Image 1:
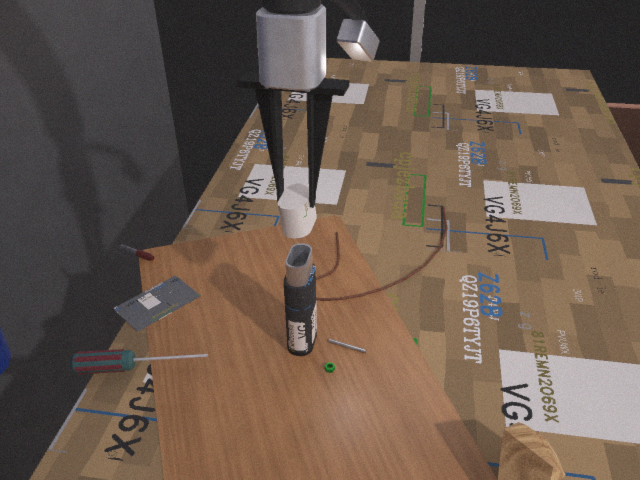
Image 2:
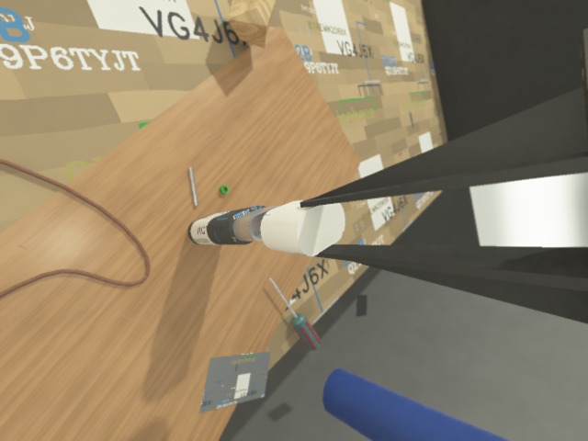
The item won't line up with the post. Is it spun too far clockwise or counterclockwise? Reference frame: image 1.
It's spun 2° too far clockwise.

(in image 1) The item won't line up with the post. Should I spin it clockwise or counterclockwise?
Spin it 2° counterclockwise.

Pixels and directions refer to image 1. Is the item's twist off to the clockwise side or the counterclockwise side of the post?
clockwise

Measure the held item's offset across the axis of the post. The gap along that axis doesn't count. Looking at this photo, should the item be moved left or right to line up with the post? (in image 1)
It should be moved left.

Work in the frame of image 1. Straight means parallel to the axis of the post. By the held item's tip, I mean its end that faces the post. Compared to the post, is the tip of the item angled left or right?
Right.

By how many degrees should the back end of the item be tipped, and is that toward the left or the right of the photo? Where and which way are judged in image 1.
6°, toward the right.

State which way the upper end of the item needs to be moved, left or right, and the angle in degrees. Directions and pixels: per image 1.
Right, 6 degrees

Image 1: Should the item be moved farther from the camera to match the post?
No

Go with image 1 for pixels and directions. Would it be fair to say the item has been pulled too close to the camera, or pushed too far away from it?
pushed
